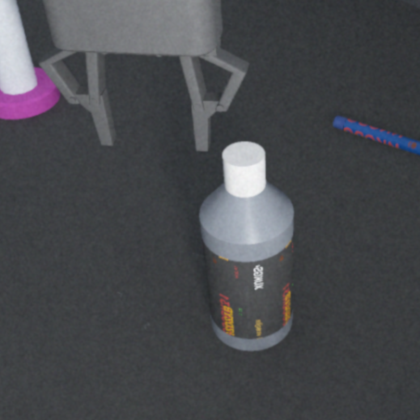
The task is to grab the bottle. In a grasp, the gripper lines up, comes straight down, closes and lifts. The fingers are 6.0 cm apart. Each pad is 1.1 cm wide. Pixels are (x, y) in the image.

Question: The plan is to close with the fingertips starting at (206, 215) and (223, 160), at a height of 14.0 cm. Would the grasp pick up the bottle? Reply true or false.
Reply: false
